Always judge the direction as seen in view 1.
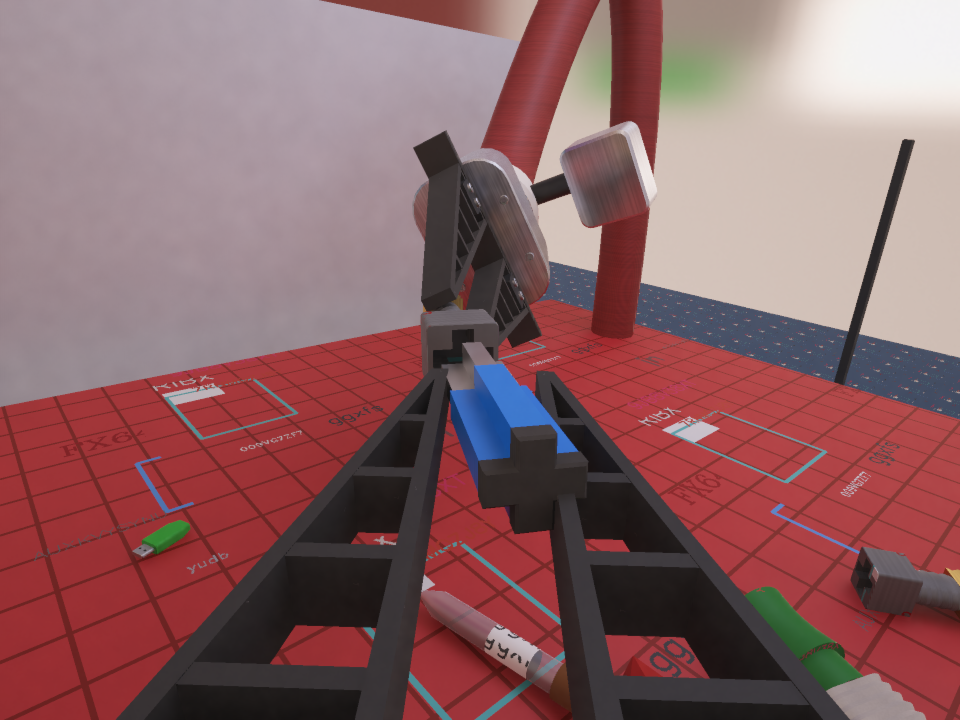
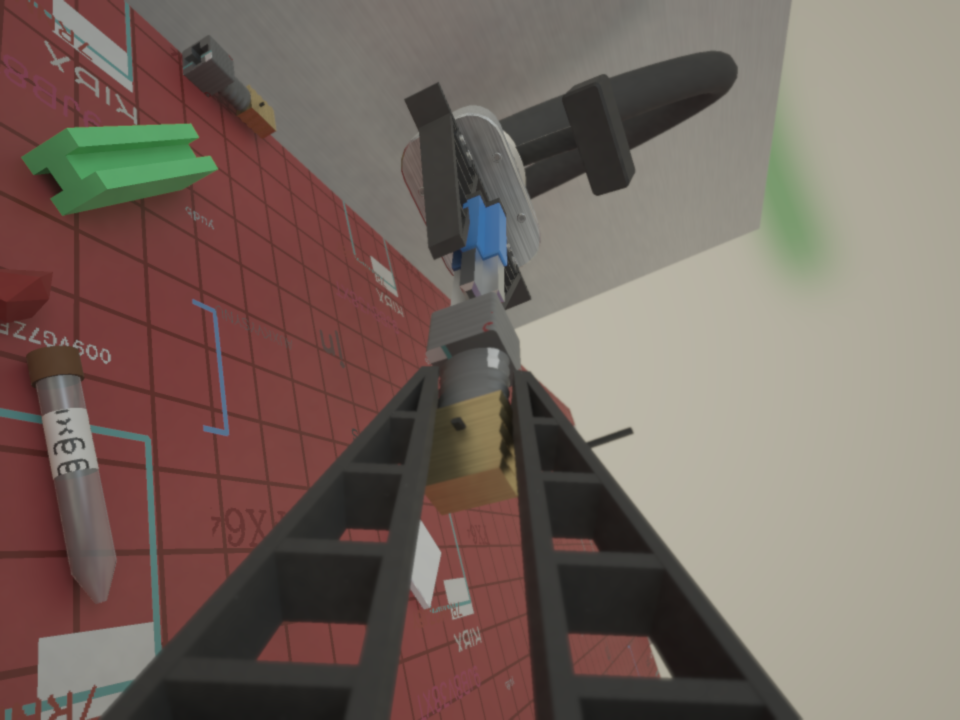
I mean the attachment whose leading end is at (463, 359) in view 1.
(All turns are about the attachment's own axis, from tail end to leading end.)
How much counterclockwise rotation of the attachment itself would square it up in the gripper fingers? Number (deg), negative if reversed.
26
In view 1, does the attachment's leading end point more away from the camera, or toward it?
Toward
